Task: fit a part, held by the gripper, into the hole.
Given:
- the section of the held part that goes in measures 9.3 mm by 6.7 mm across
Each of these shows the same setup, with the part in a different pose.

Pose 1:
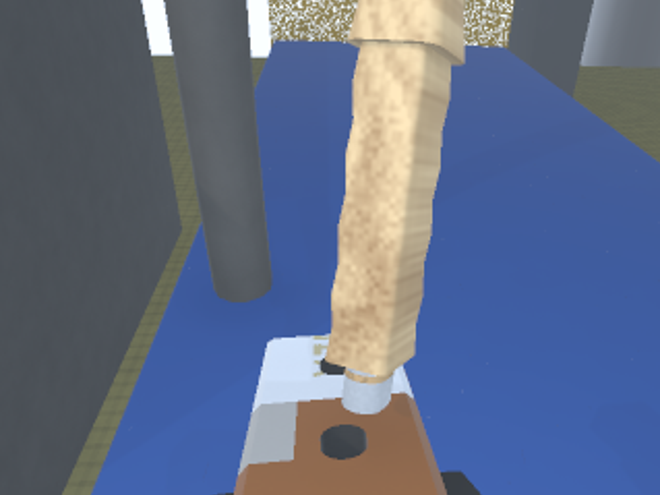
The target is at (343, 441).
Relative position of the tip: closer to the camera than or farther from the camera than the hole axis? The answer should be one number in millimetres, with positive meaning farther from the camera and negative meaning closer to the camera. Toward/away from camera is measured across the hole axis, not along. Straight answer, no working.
0.9
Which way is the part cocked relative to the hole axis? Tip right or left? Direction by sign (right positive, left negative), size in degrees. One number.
-9

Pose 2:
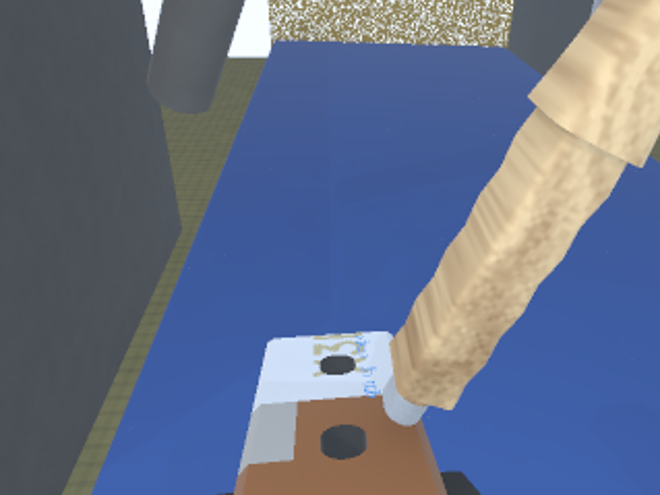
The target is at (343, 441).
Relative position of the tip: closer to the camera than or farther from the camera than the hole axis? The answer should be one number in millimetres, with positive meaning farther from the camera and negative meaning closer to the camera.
6.8
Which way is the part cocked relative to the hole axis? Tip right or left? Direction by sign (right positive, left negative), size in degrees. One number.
-27

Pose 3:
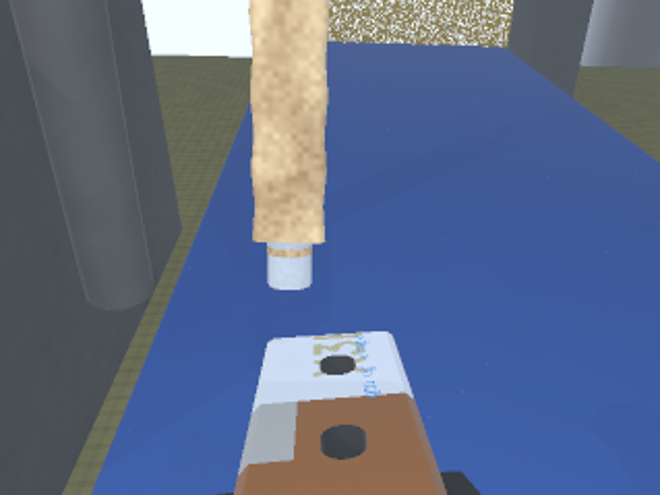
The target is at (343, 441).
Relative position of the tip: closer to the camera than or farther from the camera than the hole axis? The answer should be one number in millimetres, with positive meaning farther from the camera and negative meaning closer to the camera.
6.7
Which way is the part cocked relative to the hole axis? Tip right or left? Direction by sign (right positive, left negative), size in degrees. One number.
-4

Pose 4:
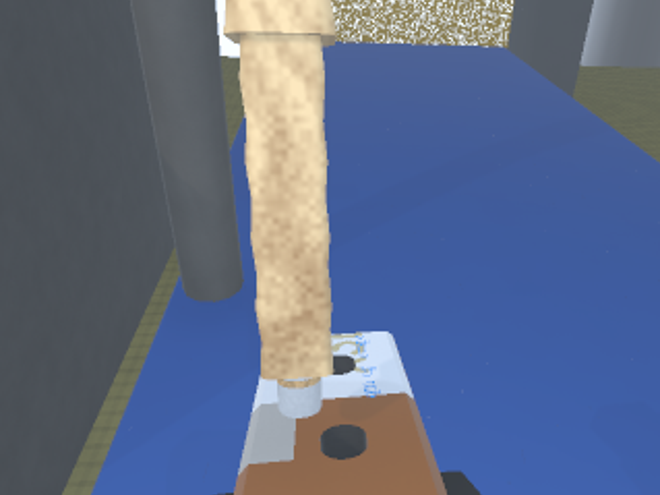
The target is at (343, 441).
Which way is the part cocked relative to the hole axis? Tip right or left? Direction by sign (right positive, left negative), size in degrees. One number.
-1

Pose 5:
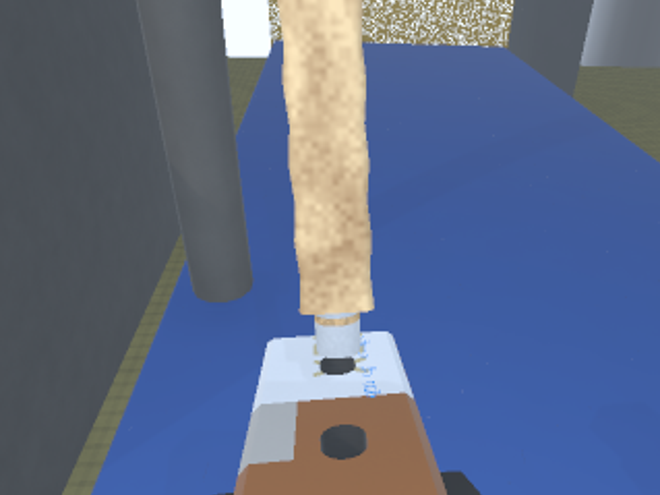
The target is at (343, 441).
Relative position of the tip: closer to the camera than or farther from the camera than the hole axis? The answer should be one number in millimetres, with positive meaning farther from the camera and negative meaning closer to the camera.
0.2
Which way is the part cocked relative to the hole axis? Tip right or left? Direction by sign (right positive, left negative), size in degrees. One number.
0

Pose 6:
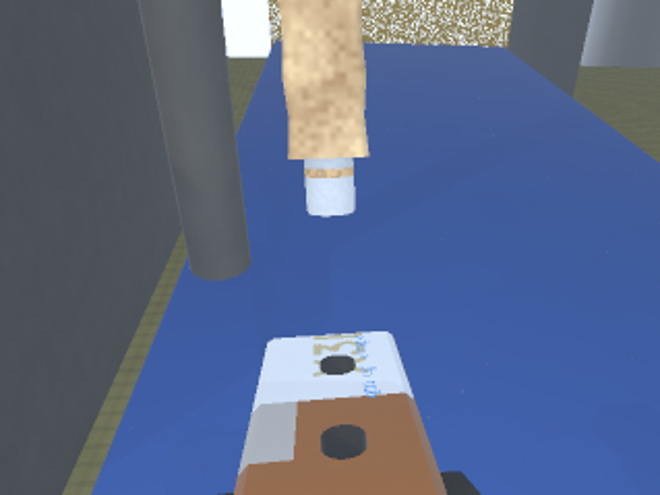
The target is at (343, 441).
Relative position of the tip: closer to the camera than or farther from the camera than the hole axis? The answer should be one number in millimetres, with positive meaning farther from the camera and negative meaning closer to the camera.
0.0
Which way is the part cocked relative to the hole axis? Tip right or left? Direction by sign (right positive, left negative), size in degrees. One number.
0

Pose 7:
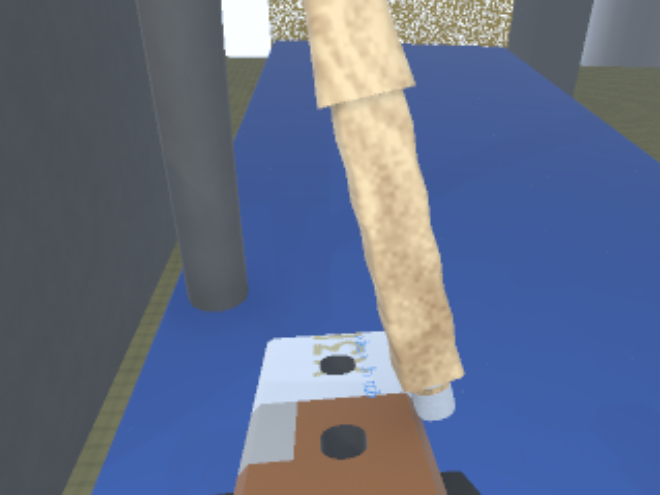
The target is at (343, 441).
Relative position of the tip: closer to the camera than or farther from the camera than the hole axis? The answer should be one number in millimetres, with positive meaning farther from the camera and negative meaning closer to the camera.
8.7
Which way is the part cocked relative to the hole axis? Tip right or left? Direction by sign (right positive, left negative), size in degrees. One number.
11

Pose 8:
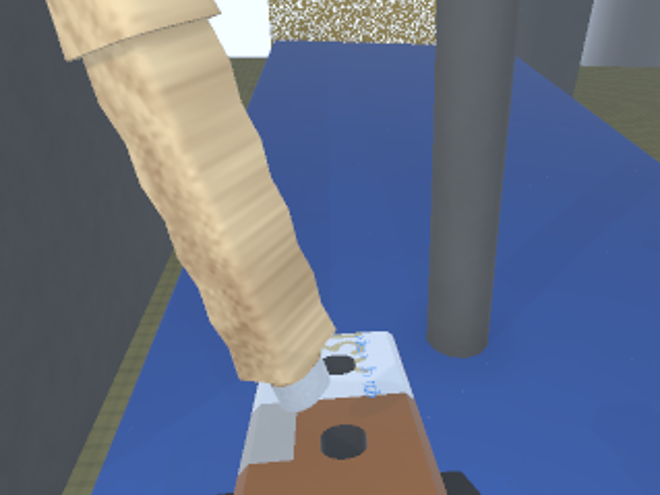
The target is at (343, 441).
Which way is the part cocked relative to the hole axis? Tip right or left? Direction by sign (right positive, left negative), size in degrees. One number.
16
